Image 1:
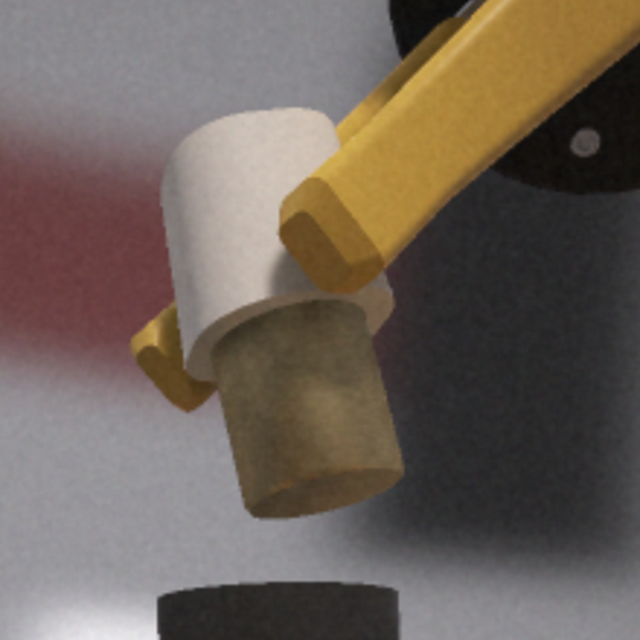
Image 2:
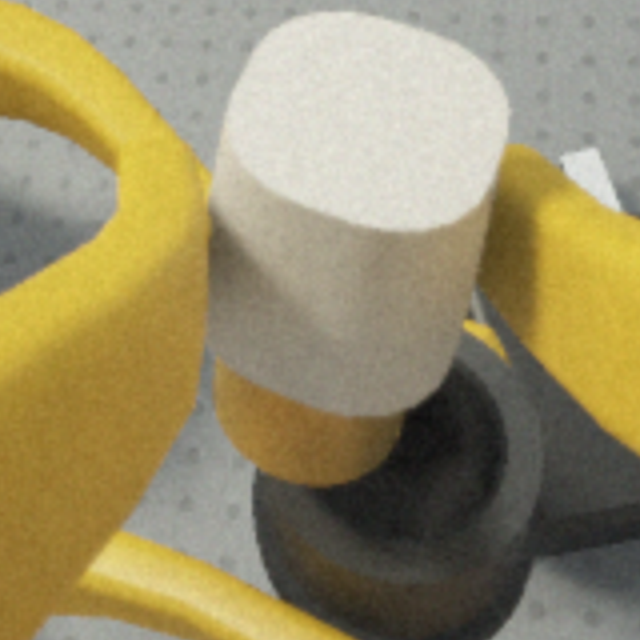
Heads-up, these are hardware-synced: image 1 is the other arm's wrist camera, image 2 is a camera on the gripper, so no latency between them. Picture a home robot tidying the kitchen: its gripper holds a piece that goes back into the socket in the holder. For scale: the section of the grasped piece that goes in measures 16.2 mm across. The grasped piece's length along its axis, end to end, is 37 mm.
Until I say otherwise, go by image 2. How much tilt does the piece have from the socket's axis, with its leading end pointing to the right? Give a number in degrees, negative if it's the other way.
-8

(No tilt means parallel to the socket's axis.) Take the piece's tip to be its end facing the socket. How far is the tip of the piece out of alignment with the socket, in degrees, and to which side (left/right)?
8 degrees, left

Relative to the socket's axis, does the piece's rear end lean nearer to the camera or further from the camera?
Further

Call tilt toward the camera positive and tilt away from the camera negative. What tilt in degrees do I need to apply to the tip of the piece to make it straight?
-8°
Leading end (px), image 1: [324, 495]
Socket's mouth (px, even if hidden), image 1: [275, 597]
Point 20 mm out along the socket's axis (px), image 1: [271, 415]
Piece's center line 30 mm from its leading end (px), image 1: [260, 227]
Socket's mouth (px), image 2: [396, 436]
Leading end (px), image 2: [306, 399]
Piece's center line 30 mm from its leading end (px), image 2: [353, 180]
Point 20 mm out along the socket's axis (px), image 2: [402, 342]
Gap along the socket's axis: 9.6 mm
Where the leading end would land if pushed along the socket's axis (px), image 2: [309, 441]
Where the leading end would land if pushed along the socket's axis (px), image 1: [327, 589]
